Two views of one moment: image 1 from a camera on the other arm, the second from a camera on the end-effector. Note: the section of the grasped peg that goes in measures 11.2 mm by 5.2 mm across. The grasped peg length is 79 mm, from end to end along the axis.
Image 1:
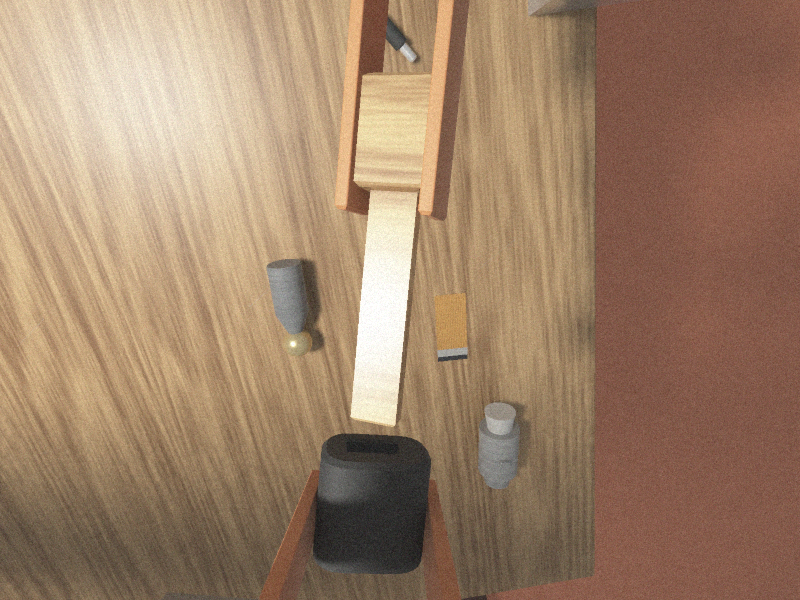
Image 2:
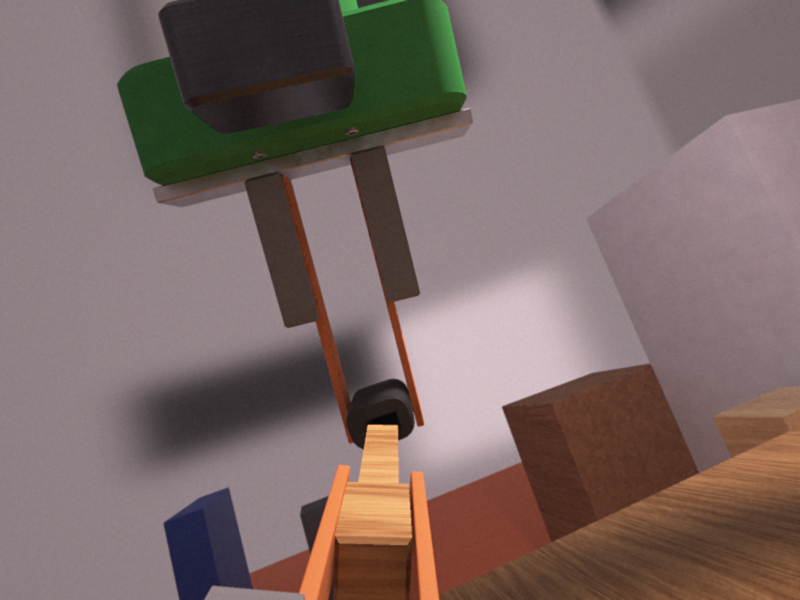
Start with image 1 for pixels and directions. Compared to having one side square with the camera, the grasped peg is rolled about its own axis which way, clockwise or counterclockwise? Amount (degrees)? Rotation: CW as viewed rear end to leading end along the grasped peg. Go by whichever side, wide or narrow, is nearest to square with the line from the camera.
16 deg clockwise

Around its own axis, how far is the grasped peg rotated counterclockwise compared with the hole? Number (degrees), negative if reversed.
-21

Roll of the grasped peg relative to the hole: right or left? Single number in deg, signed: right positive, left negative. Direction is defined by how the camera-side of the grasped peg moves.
-21

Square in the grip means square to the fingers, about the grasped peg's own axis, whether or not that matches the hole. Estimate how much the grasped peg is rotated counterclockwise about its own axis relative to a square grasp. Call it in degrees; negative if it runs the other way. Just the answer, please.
+3

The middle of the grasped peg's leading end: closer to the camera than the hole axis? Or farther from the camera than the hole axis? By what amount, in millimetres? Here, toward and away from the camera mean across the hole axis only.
0.1 mm farther
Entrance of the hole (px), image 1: [373, 446]
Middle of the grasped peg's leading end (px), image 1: [375, 420]
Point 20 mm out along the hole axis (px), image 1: [380, 365]
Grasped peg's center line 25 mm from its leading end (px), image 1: [385, 319]
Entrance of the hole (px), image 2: [382, 424]
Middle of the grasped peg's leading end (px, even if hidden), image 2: [382, 431]
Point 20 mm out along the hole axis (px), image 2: [381, 445]
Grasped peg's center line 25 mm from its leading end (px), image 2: [380, 460]
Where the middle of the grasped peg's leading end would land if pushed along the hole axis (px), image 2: [383, 425]
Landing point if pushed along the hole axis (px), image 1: [373, 445]

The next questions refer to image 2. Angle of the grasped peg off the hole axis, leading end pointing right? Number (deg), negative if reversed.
0
